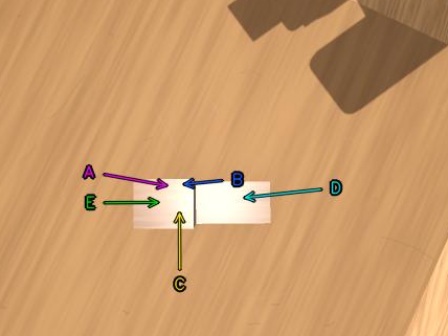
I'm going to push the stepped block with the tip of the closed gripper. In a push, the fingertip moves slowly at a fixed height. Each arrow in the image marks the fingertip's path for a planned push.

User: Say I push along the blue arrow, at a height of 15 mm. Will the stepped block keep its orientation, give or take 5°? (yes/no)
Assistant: no
